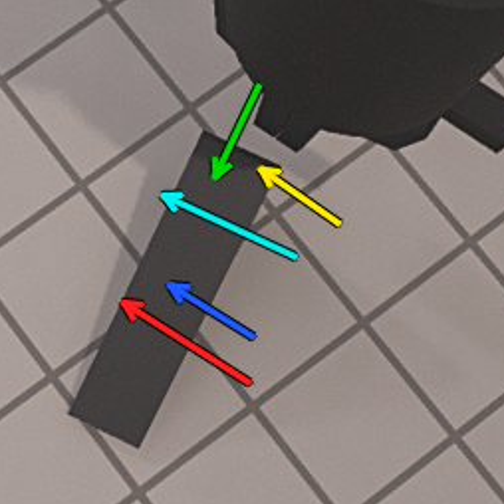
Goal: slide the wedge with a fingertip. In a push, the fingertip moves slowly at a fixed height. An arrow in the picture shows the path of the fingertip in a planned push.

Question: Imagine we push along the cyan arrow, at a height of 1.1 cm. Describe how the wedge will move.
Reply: It slides, and turns counterclockwise by about 40° (seen from above).
